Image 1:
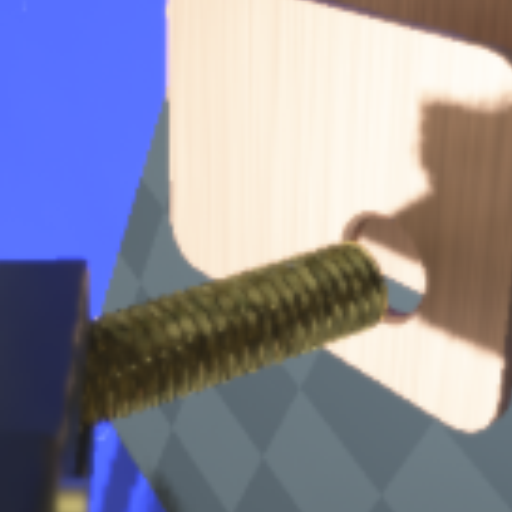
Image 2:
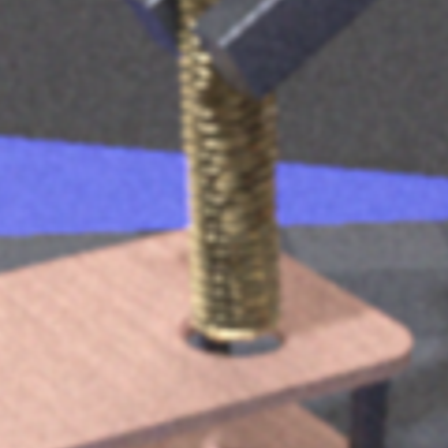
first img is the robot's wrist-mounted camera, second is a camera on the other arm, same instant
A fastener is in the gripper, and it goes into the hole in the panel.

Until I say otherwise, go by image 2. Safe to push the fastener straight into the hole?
Not yet. Swing the fastener's rear end 3.1° to the right, pivoting on its tip. Move the fastener 2 mm further from the camera. Then slide it straight in.
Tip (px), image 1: (359, 283)
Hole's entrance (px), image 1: (380, 268)
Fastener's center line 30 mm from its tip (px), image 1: (154, 352)
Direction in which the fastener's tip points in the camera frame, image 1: [0.85, -0.22, 0.49]
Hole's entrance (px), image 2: (234, 332)
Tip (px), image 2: (236, 320)
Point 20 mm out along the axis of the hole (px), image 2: (238, 195)
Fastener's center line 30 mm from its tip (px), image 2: (230, 112)
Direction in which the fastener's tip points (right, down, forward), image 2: [0.12, 0.89, 0.43]
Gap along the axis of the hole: 3 mm
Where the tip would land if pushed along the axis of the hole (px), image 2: (236, 338)
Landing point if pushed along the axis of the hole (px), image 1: (374, 277)
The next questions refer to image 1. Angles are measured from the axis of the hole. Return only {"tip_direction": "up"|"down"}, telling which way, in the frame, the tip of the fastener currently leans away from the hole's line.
{"tip_direction": "down"}
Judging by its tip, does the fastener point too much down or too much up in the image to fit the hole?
down
